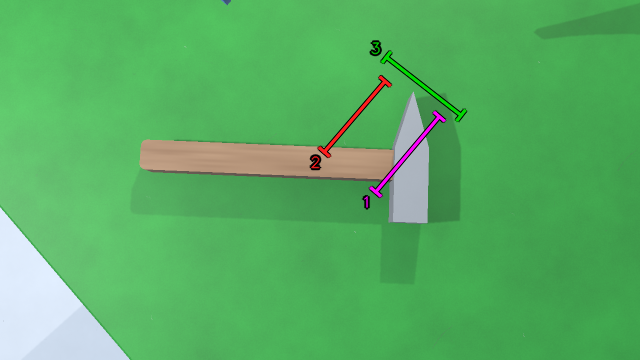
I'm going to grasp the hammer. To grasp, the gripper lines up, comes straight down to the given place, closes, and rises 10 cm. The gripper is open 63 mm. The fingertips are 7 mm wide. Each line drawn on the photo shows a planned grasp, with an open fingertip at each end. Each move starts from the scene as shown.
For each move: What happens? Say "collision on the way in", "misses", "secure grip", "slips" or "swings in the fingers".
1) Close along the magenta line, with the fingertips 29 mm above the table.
misses
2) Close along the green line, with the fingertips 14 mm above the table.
misses
